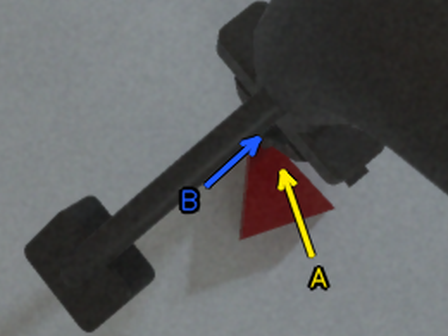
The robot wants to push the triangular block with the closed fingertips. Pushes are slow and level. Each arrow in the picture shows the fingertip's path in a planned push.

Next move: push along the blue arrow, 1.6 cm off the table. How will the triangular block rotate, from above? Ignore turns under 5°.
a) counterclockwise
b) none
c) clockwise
c
